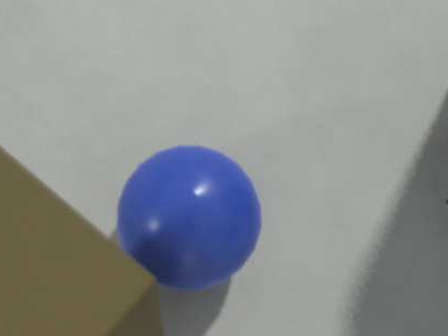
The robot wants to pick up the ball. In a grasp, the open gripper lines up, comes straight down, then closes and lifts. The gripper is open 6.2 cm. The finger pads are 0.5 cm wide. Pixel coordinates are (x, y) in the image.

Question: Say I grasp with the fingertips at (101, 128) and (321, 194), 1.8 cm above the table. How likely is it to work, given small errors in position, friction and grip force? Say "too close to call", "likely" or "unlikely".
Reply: unlikely
